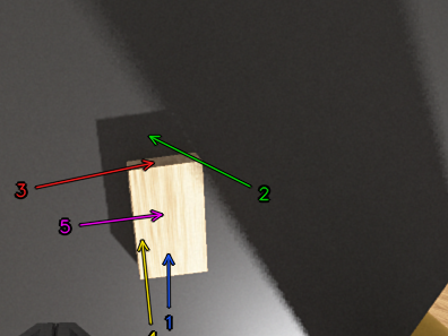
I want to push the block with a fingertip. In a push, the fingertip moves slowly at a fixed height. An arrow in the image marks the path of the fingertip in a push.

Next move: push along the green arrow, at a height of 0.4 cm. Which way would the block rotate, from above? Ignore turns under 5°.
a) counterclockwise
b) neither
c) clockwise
a
